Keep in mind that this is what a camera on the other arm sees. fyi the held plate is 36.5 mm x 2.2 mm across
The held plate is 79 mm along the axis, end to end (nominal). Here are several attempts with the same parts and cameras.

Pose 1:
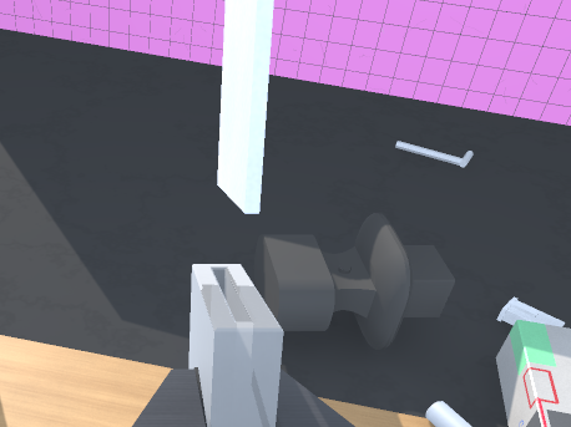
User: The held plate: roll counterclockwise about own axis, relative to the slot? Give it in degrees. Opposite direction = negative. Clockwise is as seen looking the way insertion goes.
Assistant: 0
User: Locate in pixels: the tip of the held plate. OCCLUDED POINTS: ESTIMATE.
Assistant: [235, 198]
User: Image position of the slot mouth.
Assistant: [230, 290]
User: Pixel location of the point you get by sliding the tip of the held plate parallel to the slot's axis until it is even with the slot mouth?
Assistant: [230, 290]
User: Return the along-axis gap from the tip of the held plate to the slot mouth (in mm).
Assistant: 16.7

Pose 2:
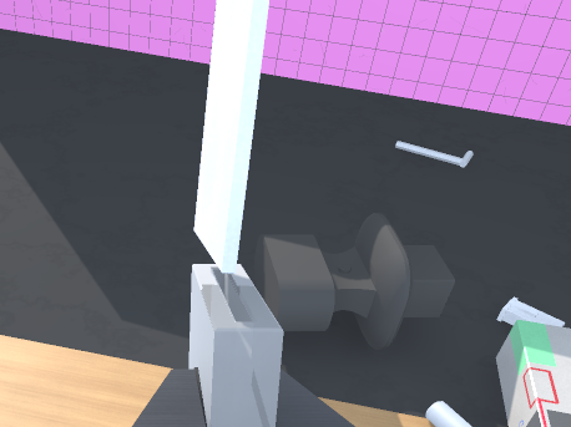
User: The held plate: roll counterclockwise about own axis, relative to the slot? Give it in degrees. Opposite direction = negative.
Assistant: 2
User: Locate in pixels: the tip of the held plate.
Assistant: [211, 249]
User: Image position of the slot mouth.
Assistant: [230, 290]
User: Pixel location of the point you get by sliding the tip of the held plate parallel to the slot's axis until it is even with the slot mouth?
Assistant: [210, 286]
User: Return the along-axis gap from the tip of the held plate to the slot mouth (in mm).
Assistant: 7.0

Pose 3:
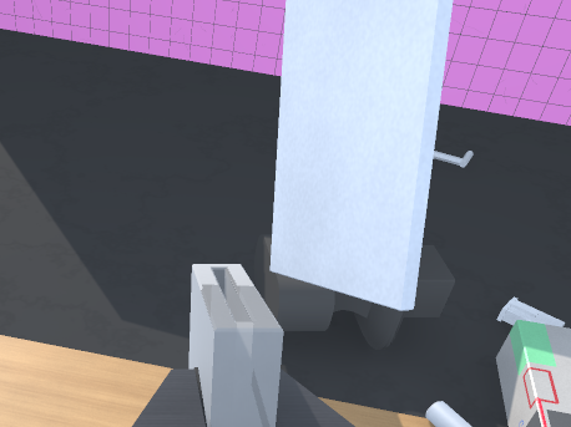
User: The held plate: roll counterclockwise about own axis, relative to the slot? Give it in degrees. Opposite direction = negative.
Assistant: 19
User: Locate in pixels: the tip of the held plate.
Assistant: [331, 288]
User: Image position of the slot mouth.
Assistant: [230, 290]
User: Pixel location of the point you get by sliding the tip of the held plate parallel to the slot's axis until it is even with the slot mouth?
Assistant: [329, 309]
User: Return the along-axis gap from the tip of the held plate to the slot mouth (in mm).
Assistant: 3.6

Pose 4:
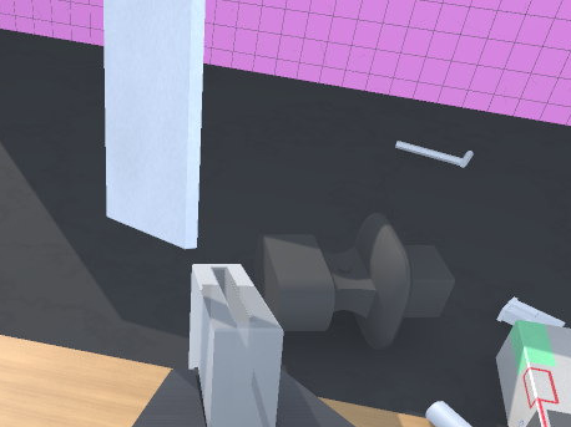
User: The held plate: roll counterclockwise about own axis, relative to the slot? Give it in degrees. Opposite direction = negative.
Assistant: 23
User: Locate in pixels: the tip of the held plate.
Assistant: [146, 230]
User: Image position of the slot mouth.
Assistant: [230, 290]
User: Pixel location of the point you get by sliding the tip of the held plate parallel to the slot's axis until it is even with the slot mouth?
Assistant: [146, 280]
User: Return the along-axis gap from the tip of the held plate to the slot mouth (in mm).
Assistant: 9.5

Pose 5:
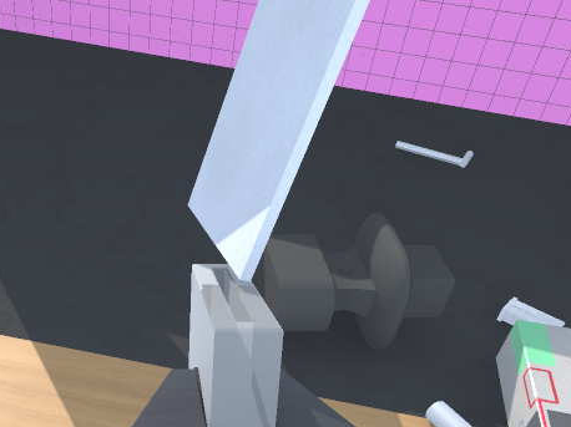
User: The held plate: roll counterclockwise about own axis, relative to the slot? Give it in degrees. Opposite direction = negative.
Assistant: 13
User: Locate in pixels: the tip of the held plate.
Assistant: [215, 240]
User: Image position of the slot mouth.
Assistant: [230, 290]
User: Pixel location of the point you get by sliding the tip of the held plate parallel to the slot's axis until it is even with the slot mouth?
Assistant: [214, 268]
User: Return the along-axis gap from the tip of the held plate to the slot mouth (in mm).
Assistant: 5.8

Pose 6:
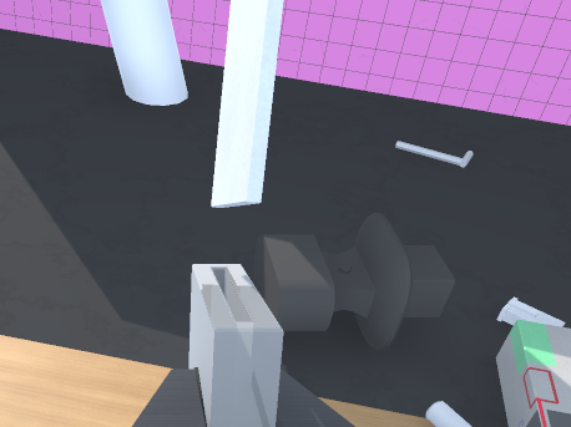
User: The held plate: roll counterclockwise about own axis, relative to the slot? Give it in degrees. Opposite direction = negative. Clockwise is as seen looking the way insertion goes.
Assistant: 2
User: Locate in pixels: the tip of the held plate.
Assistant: [232, 205]
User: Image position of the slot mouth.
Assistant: [230, 290]
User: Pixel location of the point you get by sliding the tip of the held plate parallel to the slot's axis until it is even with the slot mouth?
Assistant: [227, 286]
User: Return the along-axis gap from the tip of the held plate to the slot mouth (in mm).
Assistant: 15.0

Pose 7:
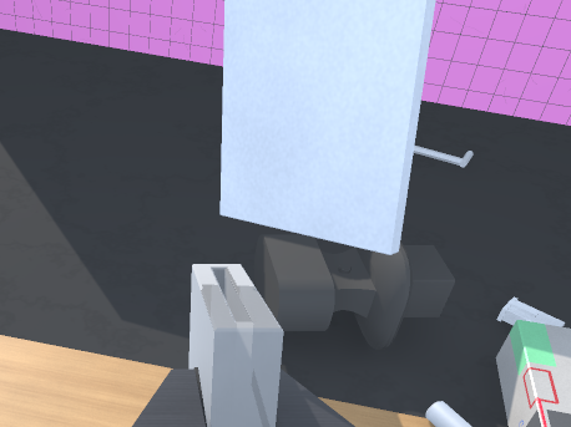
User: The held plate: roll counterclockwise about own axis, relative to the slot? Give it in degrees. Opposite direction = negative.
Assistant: 39
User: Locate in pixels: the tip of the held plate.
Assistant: [300, 232]
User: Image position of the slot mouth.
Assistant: [230, 290]
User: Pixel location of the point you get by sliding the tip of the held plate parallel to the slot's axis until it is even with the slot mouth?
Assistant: [294, 294]
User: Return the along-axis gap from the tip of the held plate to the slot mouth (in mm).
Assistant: 11.3

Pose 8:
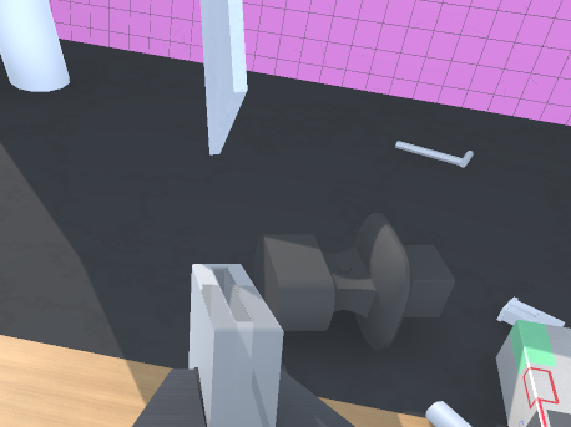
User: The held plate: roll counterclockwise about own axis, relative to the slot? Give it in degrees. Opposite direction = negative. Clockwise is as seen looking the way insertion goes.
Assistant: 1
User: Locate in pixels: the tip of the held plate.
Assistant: [225, 127]
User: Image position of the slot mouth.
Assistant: [230, 290]
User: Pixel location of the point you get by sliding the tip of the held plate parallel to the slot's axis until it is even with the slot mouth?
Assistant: [219, 270]
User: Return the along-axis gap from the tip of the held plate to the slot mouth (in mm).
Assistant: 27.7
